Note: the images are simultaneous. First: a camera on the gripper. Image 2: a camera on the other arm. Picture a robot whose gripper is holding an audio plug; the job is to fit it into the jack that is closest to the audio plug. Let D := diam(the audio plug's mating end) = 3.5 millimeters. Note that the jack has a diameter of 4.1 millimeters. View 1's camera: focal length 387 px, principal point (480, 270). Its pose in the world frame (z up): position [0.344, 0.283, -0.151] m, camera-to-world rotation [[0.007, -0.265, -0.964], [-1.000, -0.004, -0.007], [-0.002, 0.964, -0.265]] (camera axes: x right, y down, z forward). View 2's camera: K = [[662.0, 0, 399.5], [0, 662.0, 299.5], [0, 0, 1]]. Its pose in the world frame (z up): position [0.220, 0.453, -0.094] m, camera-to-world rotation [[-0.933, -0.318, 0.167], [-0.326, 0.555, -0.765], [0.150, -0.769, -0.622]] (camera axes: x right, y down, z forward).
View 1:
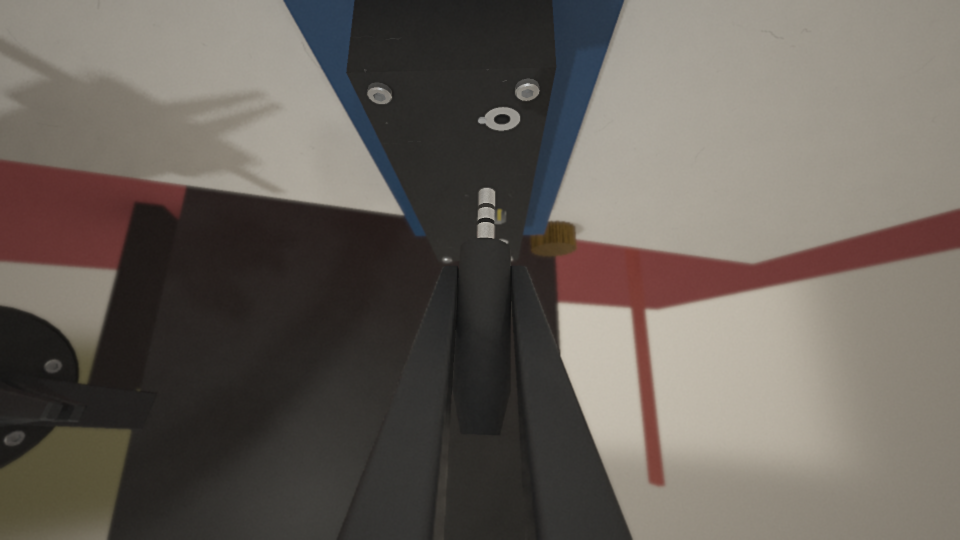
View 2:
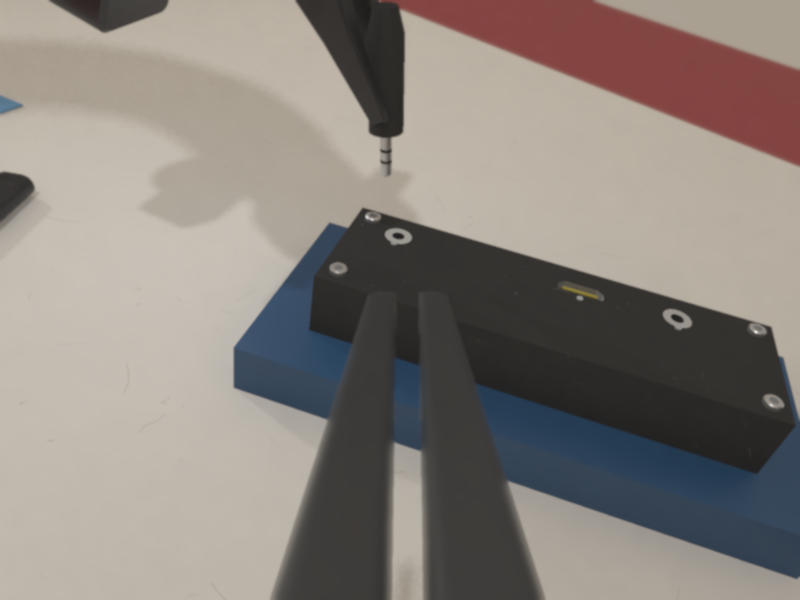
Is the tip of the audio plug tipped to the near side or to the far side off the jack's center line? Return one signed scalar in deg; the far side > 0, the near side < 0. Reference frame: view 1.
8.0

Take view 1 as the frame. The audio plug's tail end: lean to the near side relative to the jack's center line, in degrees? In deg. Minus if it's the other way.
8.0

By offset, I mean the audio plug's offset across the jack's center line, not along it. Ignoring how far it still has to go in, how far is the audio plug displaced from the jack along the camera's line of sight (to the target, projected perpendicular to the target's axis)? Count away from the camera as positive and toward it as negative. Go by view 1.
-6.3 mm

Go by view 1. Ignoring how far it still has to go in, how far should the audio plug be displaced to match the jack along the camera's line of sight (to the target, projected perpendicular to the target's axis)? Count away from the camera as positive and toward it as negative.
+6.3 mm

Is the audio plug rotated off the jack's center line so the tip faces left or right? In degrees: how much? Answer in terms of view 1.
1.3 degrees right

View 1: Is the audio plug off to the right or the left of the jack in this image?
The left

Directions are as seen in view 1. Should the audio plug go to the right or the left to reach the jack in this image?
The right
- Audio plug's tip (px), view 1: (486, 190)
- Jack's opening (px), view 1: (502, 119)
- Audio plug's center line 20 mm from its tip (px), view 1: (484, 277)
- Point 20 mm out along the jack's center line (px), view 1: (503, 193)
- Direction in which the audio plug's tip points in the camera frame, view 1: [0.03, -0.92, 0.40]
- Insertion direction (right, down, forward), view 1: [0.00, -0.96, 0.27]
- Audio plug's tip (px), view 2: (386, 174)
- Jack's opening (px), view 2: (398, 236)
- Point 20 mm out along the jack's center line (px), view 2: (408, 181)
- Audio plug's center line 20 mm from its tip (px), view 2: (386, 110)
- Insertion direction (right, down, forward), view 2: [-0.15, 0.77, 0.62]
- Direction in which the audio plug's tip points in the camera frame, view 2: [-0.01, 0.79, 0.61]
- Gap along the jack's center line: 22.4 mm
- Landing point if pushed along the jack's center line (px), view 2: (376, 236)
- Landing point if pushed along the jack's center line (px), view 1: (486, 101)

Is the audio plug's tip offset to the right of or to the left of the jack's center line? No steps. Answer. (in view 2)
Left

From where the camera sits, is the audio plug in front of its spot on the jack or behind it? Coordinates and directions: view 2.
in front
